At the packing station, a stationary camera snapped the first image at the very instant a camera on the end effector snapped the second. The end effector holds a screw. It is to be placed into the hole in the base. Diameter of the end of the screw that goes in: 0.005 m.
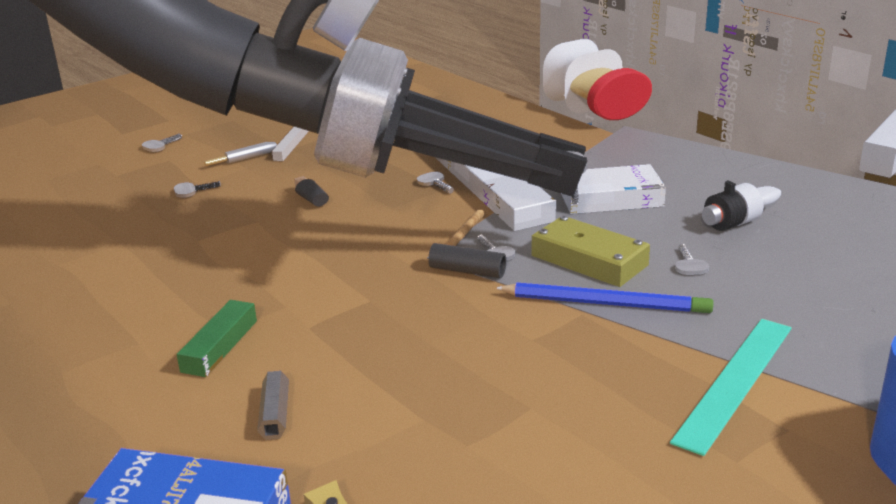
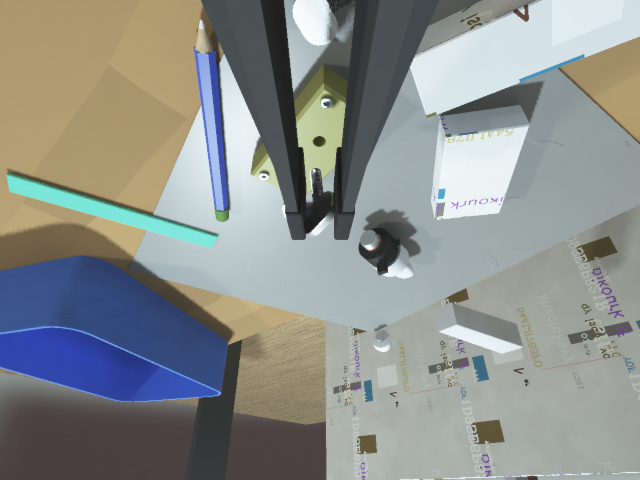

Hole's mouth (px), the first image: [578, 234]
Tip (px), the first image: [575, 203]
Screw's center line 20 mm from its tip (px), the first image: [572, 172]
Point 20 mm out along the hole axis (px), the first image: [579, 206]
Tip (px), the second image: [315, 172]
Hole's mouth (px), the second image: [319, 141]
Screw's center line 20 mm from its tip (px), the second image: [318, 203]
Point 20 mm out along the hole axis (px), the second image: [319, 171]
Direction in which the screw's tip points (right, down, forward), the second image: [-0.07, -0.75, 0.66]
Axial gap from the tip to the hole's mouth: 23.1 mm
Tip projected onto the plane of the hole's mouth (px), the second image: [315, 137]
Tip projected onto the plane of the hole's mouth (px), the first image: [574, 236]
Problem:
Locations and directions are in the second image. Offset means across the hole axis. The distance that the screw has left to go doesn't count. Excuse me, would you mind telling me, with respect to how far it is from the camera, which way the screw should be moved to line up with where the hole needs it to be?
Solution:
Farther from the camera
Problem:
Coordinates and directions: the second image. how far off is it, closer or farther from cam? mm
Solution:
closer, 2.6 mm
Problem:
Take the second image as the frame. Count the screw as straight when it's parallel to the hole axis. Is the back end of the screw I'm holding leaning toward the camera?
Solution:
Yes.
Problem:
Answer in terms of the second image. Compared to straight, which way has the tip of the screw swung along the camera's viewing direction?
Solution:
Away from the camera
